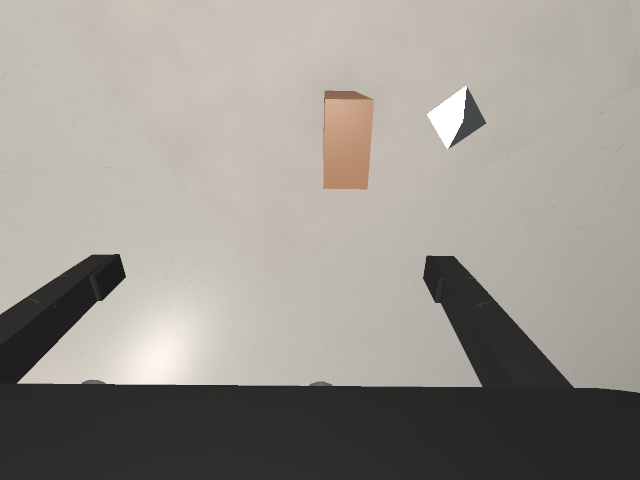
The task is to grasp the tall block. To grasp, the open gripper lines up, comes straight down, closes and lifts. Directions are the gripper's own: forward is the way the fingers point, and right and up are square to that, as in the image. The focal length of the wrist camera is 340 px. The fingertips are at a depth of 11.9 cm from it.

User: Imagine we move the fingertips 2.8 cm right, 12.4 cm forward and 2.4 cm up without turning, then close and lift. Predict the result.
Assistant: It's held firmly, and lifts cleanly.

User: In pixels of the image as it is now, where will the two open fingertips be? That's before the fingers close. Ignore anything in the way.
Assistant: [258, 137] and [421, 137]

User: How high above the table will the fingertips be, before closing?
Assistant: 9.2 cm
